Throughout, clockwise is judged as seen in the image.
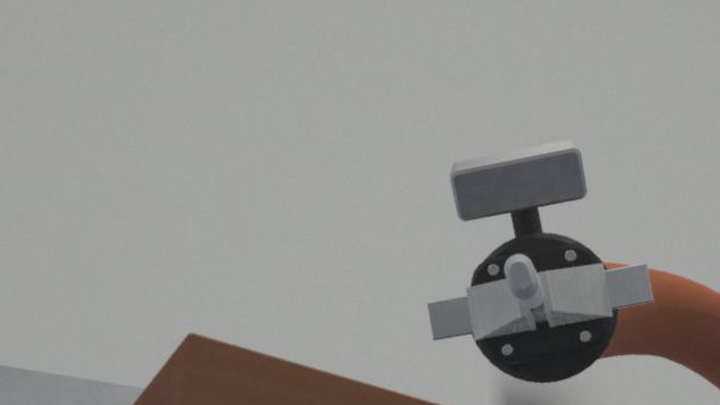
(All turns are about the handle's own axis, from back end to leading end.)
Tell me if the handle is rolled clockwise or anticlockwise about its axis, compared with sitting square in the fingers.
anticlockwise
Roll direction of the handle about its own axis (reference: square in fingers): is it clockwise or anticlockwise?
anticlockwise
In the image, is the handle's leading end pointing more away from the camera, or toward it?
toward
